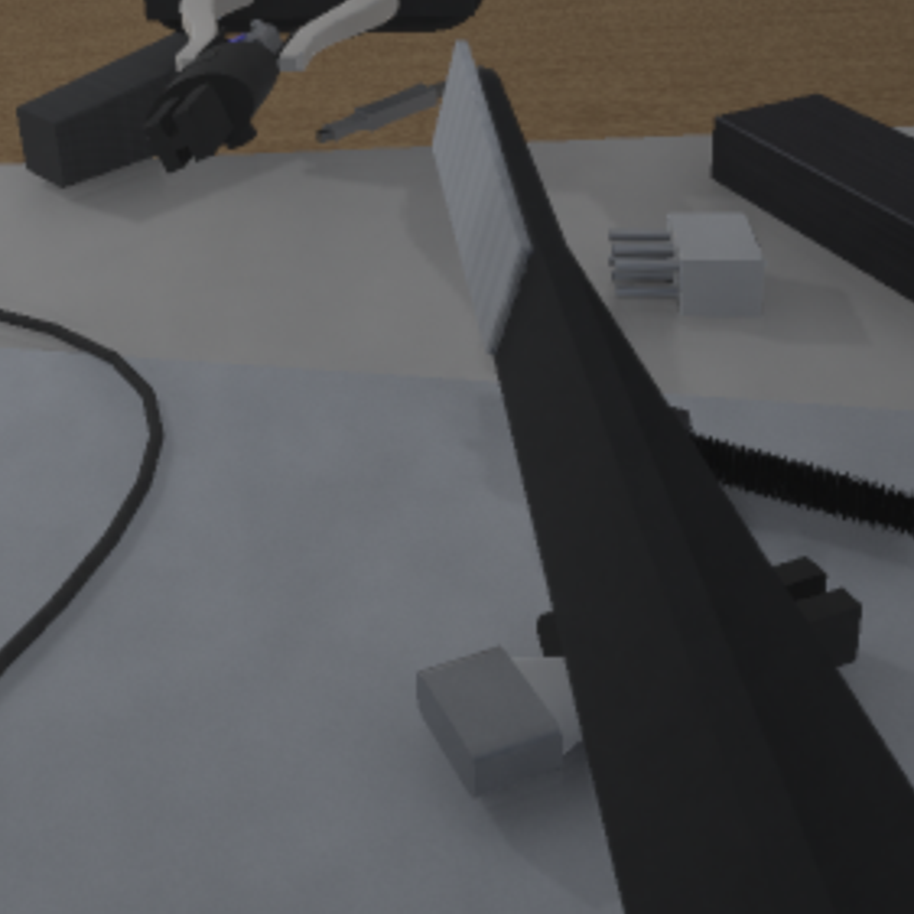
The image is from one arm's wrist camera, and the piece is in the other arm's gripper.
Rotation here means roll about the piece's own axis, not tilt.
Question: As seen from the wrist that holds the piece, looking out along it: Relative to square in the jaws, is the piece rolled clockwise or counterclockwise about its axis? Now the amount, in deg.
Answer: Clockwise, 23.8°
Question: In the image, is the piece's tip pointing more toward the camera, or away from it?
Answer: Toward
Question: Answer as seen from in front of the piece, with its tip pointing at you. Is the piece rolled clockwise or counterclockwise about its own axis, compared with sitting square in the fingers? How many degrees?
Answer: Counterclockwise, 23.8°
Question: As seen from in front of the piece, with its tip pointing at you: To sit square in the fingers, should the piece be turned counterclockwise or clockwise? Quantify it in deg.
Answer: Clockwise, 23.8°
